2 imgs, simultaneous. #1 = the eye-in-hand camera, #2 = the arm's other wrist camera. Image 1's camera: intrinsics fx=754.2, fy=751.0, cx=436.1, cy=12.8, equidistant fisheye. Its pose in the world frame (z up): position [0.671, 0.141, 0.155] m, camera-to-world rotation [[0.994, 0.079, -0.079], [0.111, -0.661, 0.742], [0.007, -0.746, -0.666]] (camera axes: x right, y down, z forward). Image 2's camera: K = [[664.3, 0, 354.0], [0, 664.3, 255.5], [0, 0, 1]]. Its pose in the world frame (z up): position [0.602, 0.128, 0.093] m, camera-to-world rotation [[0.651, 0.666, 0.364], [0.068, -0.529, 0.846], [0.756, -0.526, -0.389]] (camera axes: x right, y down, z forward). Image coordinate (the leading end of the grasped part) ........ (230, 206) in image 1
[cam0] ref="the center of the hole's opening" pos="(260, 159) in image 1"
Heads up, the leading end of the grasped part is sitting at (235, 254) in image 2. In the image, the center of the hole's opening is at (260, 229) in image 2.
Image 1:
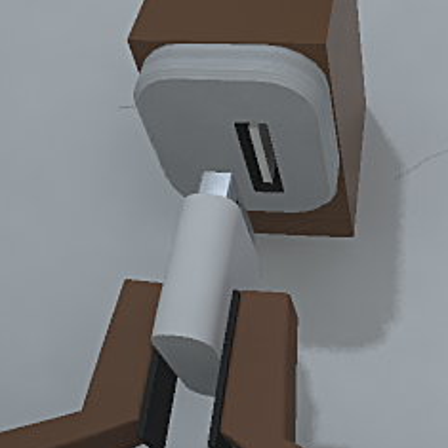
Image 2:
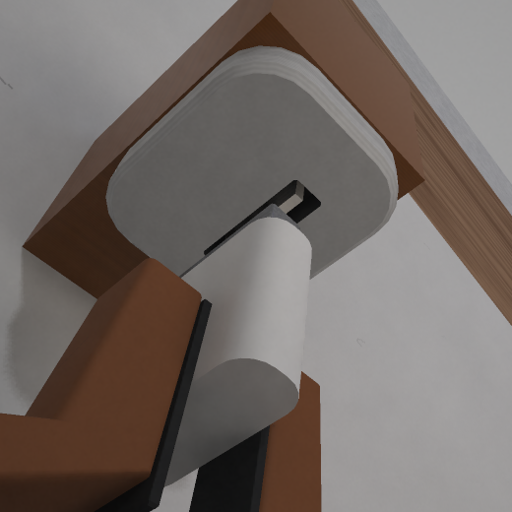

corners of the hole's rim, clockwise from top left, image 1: (233, 122), (266, 123), (284, 193), (254, 191)
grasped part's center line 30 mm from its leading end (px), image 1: (201, 354)
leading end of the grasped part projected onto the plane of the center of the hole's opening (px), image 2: (245, 213)
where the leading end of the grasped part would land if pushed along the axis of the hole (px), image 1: (240, 157)
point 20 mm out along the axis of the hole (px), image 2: (245, 307)
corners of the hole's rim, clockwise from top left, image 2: (201, 252), (296, 178), (323, 204), (229, 274)
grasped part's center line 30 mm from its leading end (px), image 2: (197, 410)
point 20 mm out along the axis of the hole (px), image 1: (243, 248)
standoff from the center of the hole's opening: 11 mm
